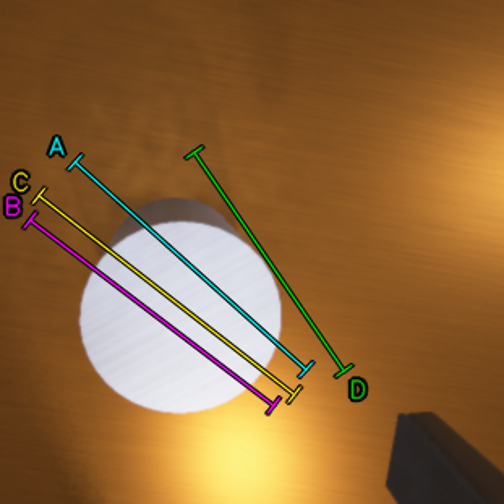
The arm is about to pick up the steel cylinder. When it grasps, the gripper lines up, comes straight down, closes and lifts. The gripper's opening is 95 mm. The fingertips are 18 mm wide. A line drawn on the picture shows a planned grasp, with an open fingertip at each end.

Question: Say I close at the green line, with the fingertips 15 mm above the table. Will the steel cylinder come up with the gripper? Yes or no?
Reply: No
